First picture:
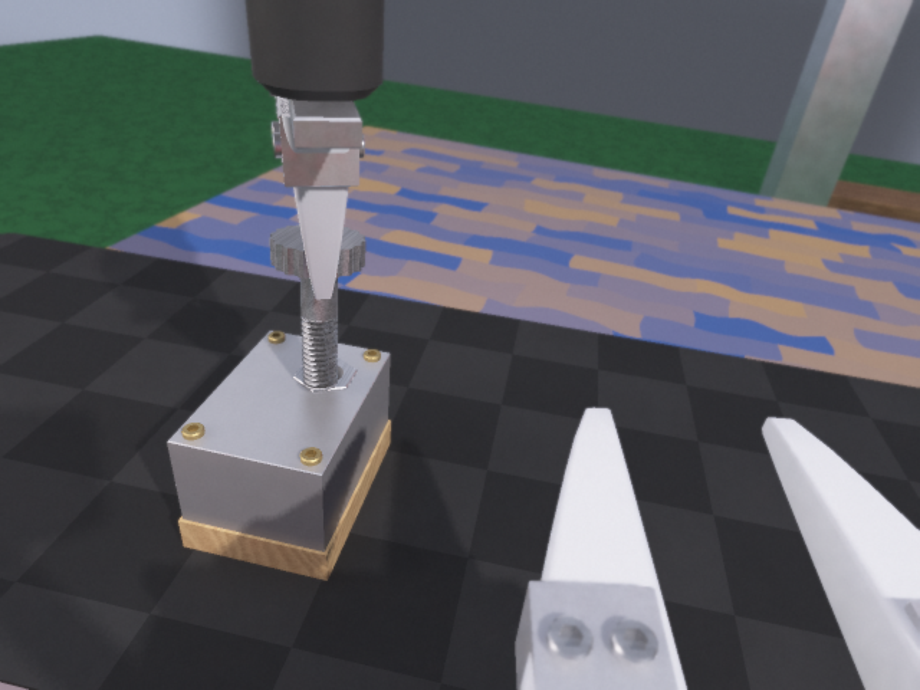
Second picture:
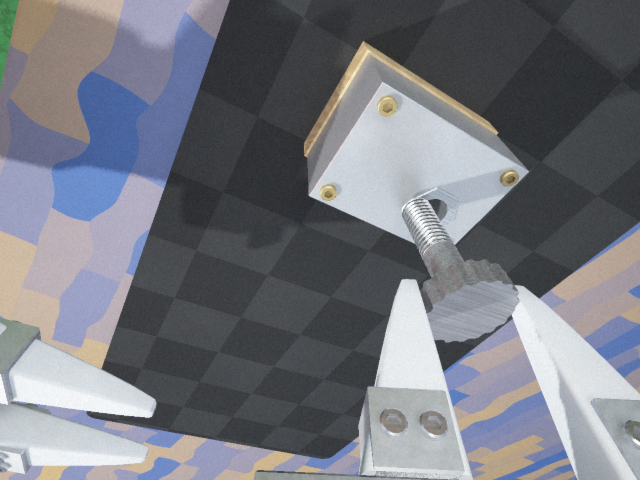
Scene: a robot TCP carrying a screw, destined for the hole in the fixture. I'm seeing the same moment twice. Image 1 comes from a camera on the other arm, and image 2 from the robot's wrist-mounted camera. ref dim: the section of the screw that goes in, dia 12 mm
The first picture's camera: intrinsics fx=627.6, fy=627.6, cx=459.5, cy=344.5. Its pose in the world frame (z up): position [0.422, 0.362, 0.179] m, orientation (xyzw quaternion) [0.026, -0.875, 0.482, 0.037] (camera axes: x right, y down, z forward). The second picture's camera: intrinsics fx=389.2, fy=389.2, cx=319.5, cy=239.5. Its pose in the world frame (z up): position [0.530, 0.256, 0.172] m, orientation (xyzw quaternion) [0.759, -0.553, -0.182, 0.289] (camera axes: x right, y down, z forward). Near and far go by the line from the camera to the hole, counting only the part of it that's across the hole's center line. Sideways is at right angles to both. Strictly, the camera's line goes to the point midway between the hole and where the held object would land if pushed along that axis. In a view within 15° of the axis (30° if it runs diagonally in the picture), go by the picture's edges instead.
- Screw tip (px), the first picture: (320, 382)
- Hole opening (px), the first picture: (325, 372)
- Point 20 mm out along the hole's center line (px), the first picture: (324, 324)
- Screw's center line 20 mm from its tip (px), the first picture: (319, 330)
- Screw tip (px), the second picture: (415, 208)
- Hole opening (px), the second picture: (431, 212)
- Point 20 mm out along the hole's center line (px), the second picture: (446, 244)
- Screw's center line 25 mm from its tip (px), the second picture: (438, 252)
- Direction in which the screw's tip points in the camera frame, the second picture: [-0.14, -0.66, 0.74]
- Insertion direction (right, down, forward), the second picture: [-0.04, -0.64, 0.77]
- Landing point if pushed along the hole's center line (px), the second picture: (414, 206)
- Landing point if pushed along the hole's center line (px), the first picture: (320, 386)
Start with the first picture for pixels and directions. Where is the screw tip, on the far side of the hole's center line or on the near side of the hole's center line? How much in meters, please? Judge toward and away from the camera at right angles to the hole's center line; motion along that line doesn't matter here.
0.0079 m to the near side
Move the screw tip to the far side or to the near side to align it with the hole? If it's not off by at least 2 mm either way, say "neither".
Far side
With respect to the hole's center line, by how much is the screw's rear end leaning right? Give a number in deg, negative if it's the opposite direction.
1
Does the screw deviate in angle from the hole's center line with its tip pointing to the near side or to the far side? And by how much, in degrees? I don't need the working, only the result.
6° to the near side
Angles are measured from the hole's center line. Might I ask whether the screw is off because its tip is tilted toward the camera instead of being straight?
Yes
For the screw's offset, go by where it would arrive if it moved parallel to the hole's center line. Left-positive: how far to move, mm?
-2.0 mm
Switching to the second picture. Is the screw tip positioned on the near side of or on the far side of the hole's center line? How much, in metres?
0.0060 m to the near side
